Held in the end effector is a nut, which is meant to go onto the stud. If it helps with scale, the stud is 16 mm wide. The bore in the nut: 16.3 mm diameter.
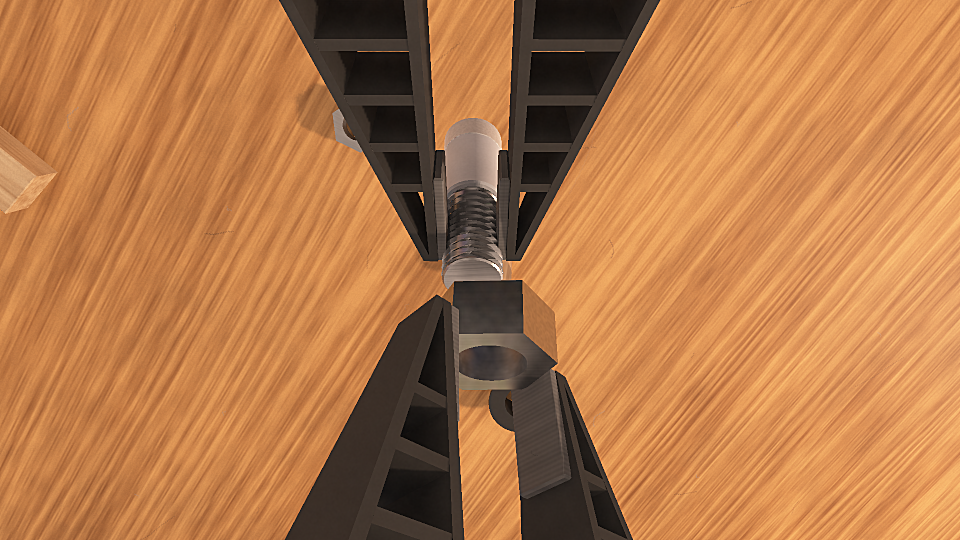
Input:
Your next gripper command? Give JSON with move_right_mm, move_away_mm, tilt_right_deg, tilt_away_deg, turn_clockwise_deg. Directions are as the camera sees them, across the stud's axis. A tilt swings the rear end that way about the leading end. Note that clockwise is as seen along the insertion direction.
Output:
{"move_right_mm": -4.5, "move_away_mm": 1.9, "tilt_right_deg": 2, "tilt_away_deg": -6, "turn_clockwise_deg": 0}

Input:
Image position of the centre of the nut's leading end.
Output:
(491, 312)

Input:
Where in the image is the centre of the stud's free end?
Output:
(472, 280)

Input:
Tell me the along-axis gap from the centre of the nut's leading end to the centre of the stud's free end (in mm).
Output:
12.0 mm

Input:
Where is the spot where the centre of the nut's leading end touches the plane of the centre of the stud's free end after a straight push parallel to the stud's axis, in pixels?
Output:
(490, 274)
